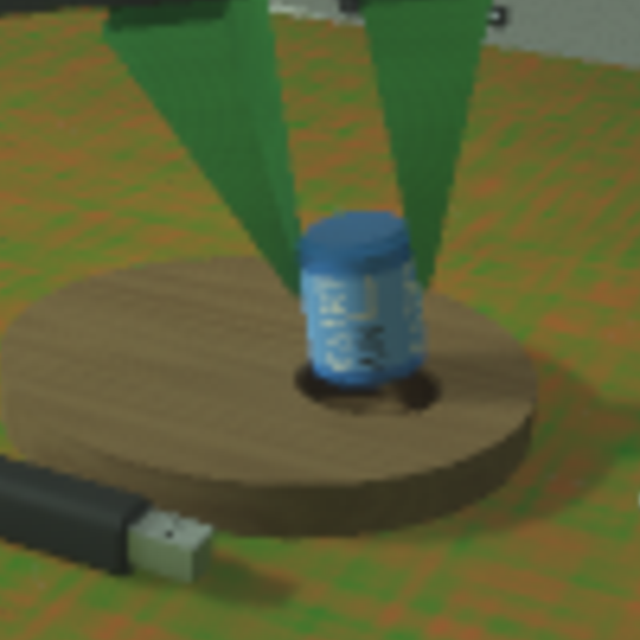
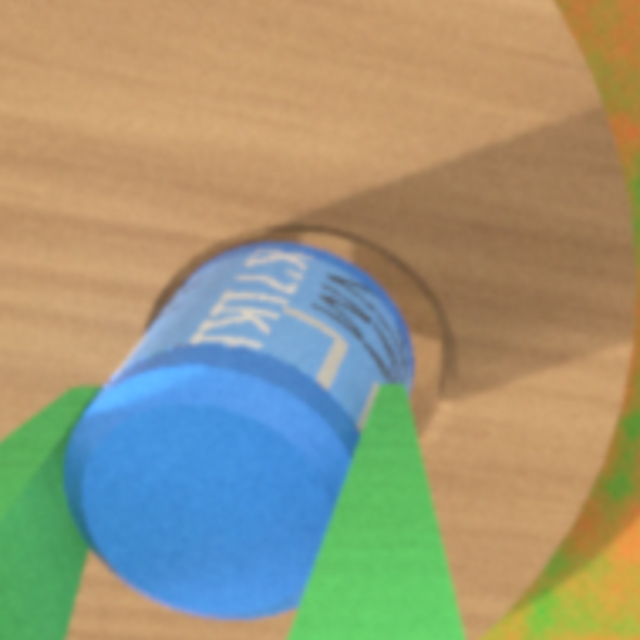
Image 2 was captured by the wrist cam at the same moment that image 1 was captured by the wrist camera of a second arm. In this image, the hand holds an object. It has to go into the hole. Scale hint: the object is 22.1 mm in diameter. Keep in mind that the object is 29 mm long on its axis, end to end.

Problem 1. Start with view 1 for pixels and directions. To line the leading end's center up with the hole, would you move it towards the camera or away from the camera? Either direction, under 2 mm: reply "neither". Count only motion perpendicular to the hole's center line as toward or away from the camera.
Towards
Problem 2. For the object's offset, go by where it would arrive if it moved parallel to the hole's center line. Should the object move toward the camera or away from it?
toward
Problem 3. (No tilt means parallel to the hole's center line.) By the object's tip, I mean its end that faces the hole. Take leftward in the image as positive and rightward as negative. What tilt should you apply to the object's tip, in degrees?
11°
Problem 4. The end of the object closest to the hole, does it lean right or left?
It leans right.
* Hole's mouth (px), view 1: x=368, y=383
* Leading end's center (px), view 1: x=370, y=367
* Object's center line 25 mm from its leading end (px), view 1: x=356, y=247
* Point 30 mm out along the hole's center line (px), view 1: x=381, y=236
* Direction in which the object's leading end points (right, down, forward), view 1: [0.16, 0.89, 0.42]
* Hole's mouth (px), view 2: x=302, y=371
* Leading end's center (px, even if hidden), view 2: x=296, y=347
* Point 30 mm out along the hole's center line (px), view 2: x=289, y=533
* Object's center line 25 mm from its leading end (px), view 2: x=221, y=486
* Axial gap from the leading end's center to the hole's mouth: 0.0019 m
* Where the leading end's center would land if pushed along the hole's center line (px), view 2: x=297, y=339
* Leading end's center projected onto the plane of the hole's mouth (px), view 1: x=369, y=376
